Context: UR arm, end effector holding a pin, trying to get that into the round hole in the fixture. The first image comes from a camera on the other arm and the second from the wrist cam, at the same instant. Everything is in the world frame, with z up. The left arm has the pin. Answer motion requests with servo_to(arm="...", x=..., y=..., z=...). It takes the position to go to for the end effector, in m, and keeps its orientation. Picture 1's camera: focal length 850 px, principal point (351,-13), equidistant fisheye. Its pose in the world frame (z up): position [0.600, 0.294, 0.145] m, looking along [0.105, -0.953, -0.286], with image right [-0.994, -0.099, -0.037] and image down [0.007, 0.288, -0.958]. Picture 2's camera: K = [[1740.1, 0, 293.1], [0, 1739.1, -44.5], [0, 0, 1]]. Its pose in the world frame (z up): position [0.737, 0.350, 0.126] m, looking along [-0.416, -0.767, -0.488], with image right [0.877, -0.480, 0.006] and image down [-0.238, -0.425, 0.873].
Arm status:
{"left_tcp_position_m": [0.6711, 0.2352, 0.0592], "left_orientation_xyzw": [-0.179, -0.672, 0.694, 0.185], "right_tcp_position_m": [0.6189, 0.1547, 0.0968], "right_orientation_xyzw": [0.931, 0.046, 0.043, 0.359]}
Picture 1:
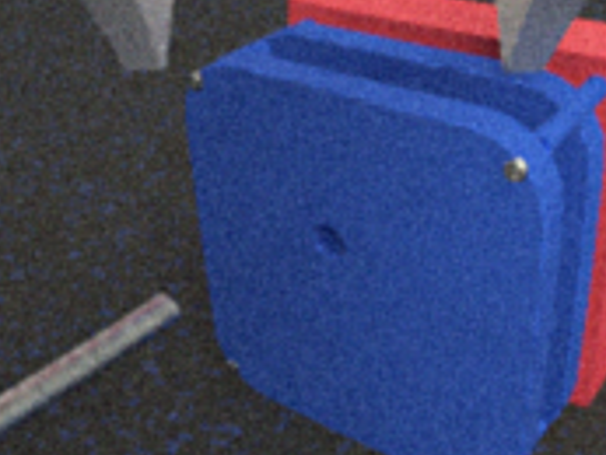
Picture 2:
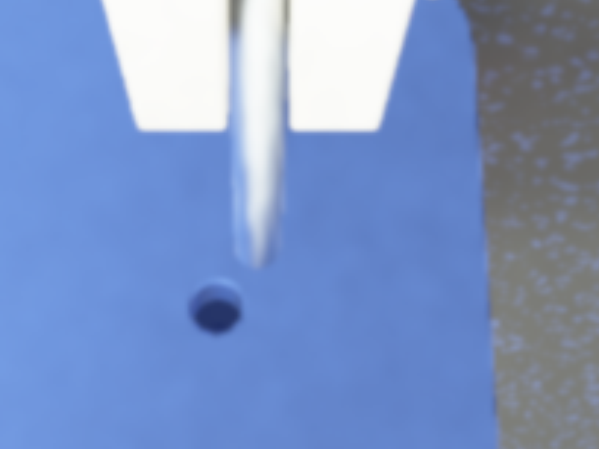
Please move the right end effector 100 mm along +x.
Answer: servo_to(arm="right", x=0.7189, y=0.1547, z=0.0968)
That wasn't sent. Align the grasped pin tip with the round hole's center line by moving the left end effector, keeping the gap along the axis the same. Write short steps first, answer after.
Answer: Now at [0.6711, 0.2352, 0.0592]
Move by [-0.0047, 0.0027, -0.0046]
x: 0.6711 - 0.0047 = 0.6664
y: 0.2352 + 0.0027 = 0.2379
z: 0.0592 - 0.0046 = 0.0546
So: servo_to(arm="left", x=0.6664, y=0.2379, z=0.0546)
